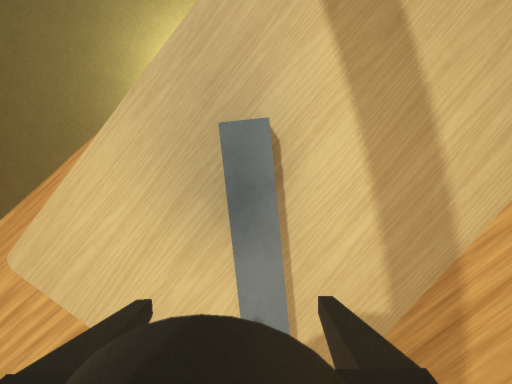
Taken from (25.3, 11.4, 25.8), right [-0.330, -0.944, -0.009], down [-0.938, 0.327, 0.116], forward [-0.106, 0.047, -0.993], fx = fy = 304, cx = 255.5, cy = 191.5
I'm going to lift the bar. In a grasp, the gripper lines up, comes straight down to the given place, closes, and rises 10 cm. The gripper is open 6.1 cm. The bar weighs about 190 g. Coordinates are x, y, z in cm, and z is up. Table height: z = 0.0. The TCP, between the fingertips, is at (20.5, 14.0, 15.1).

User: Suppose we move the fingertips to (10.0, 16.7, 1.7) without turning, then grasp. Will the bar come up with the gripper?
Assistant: Yes
